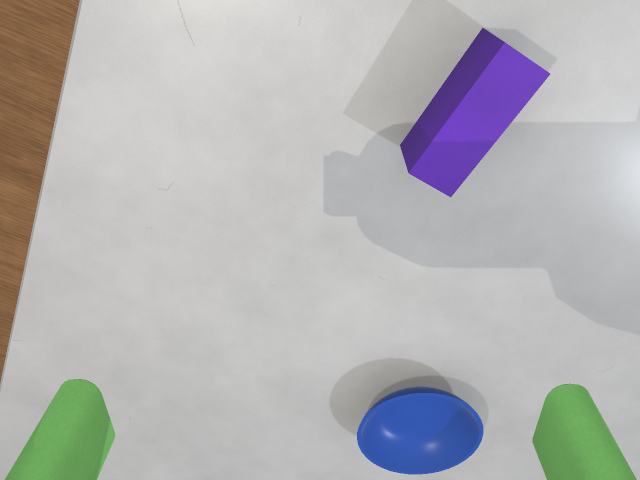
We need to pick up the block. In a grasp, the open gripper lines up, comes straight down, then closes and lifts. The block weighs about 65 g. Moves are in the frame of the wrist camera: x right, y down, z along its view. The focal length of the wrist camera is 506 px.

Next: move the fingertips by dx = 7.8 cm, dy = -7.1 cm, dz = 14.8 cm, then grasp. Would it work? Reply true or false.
false

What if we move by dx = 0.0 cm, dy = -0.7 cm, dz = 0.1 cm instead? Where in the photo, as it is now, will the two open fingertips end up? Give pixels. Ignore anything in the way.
(111, 379) and (535, 384)

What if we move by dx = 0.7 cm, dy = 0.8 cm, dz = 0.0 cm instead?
(140, 443) and (569, 448)
